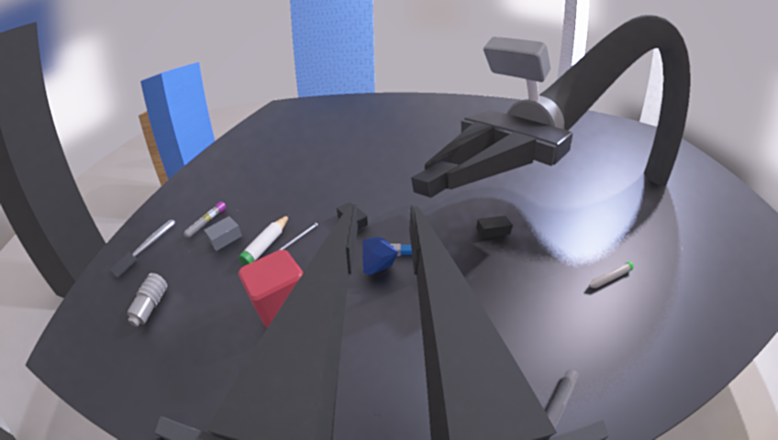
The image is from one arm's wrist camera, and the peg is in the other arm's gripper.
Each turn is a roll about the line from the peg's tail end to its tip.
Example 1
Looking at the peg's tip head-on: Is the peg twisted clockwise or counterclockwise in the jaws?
counterclockwise
